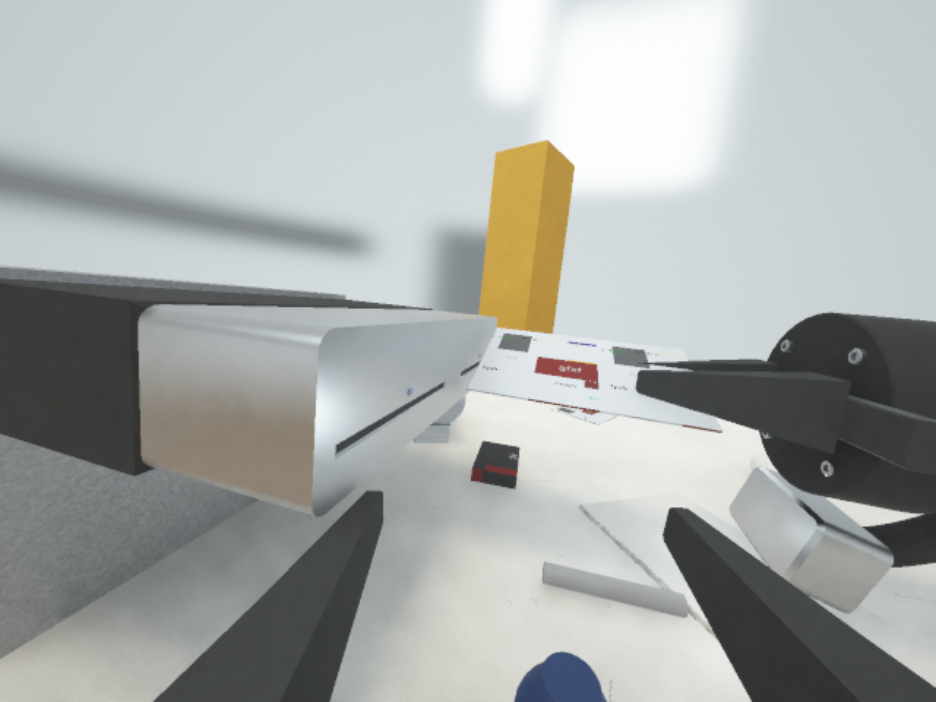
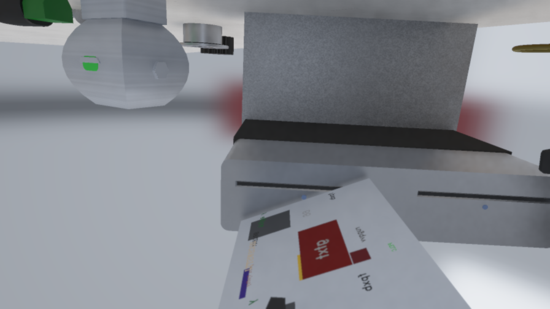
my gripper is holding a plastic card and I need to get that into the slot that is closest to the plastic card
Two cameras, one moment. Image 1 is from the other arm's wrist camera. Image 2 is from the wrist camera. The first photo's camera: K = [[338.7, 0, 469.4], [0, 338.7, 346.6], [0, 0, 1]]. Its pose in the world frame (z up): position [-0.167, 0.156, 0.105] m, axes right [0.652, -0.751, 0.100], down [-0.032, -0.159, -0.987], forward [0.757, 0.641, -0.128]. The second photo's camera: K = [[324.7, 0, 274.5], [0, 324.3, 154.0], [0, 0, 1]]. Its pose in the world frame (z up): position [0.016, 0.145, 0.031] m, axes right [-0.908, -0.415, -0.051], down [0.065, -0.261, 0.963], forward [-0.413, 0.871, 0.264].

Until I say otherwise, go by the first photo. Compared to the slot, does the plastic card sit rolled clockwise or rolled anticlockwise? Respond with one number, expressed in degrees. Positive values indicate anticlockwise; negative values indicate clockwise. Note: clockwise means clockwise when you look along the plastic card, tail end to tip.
23

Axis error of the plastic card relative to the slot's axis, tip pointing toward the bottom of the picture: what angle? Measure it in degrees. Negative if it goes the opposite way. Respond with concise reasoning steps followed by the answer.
Tip at [484, 354]
50 mm back along its center line: [601, 370]
If it were straight, that would be at [601, 370]
The difference has a component of 0.0 px toward the top of the picture
At about 2.41 px/mm, that's 0.0 / 2.41 = 0.0 mm
Its tail end leans asin(0.0 / 50) = 0° that way
Answer: 0

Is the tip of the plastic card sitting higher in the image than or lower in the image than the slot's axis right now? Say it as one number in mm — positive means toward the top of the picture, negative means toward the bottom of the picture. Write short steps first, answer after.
Tip at [484, 354], slot at [478, 364]
Gap along the axis ≈ 2.0 mm
Pushed straight in, it lands at [479, 353]
Its miss has a component of 10.7 px toward the top of the picture
Scale that way ≈ 2.21 px/mm
Offset = 10.7 / 2.21 = 4.8 mm
Answer: 4.8

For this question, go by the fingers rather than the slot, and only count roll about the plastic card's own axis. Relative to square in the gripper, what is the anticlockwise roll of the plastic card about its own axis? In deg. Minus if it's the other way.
23
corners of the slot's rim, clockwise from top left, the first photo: [462, 372], [490, 355], [490, 358], [461, 376]
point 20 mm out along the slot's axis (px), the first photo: [522, 370]
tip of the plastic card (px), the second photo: [303, 200]
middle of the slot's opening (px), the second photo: [304, 187]
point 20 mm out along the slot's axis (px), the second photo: [308, 208]
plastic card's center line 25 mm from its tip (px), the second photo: [309, 231]
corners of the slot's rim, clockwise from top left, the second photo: [238, 182], [371, 189], [370, 193], [238, 185]
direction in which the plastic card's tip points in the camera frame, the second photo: [0.02, -0.26, 0.96]
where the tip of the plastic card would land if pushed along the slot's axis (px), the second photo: [303, 198]
